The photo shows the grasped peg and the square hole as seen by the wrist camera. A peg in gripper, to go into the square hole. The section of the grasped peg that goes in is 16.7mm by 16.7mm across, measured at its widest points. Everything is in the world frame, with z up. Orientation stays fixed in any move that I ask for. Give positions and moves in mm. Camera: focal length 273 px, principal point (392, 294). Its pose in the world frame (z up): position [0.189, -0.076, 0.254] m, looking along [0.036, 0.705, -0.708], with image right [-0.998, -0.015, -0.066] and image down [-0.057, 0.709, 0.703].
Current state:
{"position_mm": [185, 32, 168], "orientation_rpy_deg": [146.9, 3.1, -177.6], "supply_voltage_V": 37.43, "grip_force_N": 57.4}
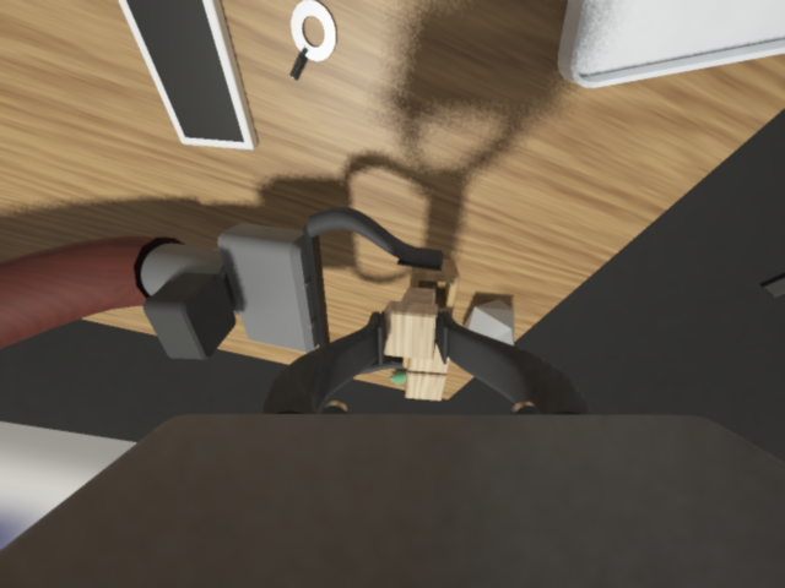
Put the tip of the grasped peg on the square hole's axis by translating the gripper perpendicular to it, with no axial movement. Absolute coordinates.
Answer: [178, 30, 168]
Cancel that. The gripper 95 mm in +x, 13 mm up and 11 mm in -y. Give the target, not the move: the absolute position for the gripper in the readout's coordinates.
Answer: [280, 21, 181]
